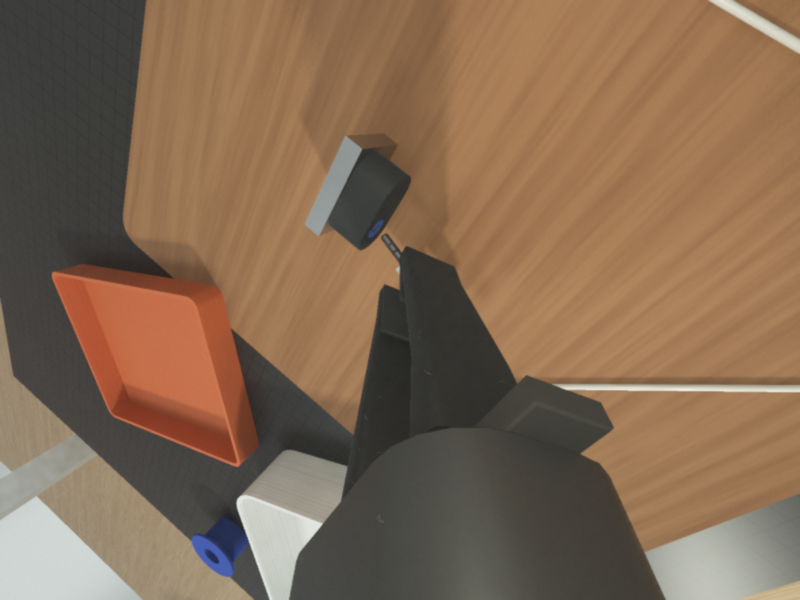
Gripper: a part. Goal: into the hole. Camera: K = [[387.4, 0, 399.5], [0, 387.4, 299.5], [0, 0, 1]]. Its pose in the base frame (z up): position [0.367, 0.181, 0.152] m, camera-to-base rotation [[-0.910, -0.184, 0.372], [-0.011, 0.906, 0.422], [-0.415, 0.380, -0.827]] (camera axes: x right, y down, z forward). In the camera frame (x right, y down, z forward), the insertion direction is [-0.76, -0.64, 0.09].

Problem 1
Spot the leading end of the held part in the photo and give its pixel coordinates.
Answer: (383, 235)

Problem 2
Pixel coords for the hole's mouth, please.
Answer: (376, 228)

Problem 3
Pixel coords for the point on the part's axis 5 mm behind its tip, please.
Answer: (390, 245)

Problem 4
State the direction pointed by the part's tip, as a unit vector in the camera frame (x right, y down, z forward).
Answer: [-0.60, -0.80, -0.05]

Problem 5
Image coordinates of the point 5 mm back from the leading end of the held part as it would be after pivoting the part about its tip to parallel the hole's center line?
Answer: (392, 242)

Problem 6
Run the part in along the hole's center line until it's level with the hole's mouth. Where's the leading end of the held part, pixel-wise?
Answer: (375, 229)

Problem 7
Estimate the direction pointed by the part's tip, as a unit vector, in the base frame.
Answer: [0.68, -0.74, -0.01]

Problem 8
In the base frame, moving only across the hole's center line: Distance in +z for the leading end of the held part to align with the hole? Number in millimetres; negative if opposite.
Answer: 0.0

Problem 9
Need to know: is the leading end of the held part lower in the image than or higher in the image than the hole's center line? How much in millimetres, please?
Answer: Lower, 0.1 mm

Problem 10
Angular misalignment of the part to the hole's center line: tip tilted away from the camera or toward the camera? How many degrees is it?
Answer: Hard to tell from this view: somewhere between 18 degrees toward and 10 degrees away. A closer look or another angle would help.

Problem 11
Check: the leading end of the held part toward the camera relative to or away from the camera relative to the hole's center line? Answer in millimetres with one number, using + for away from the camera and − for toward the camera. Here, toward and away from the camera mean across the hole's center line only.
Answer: 0.0

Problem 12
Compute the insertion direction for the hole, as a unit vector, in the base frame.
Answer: [0.85, -0.53, 0.00]
